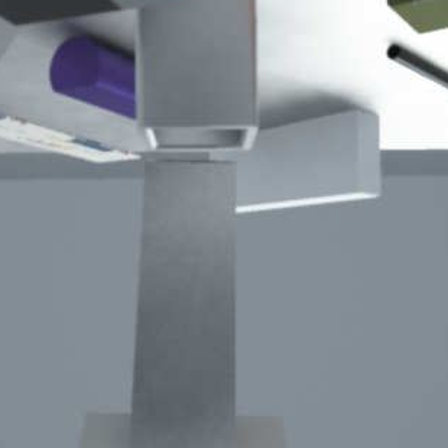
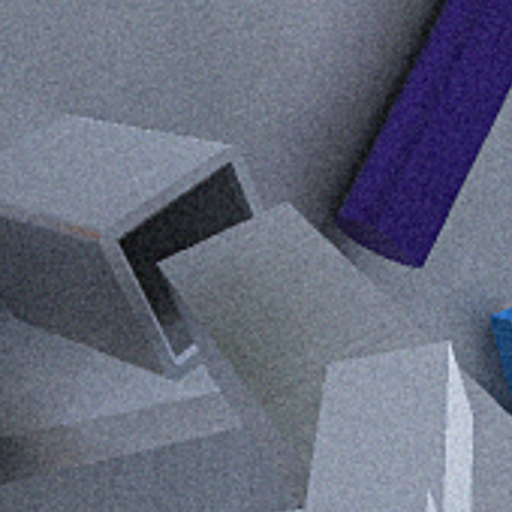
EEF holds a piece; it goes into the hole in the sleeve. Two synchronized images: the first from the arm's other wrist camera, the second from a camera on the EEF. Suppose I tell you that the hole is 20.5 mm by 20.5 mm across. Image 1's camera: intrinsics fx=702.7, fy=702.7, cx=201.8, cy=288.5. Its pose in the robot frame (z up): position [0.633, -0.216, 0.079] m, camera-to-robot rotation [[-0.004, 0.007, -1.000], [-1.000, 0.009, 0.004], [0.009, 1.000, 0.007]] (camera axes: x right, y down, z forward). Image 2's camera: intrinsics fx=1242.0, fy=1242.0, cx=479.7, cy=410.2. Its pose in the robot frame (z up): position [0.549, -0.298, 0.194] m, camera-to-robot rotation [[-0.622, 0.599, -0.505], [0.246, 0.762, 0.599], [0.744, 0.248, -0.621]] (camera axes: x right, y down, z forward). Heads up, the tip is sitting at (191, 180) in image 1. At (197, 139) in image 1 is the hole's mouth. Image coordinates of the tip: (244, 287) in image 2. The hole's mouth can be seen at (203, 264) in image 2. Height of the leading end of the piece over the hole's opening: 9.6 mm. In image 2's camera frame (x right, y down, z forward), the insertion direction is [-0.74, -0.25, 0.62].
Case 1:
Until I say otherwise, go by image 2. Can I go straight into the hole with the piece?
No. Tilt the piece's tail end 16 degrees toward the top of the picture and 14 degrees to the far side, pivoting on its tip. Shift the piece 1.5 mm toward the top of the picture and 0.6 mm to the near side. Then guide it straight in.
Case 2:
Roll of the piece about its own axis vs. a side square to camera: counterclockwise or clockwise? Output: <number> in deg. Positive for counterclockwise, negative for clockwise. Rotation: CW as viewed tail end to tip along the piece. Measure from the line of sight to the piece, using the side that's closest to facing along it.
-15
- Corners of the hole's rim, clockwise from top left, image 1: (150, 130), (243, 129), (239, 147), (156, 148)
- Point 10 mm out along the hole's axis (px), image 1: (198, 182)
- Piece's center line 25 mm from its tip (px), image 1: (188, 279)
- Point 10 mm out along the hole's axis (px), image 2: (246, 276)
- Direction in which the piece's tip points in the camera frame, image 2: [-0.47, -0.47, 0.75]
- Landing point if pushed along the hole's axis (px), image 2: (204, 275)
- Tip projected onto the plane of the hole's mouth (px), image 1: (191, 139)
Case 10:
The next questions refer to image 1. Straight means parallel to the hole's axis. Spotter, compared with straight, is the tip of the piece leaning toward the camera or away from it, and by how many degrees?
Away from the camera, 21°
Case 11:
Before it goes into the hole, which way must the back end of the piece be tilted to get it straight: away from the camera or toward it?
The back end must be tilted 21° away from the camera.
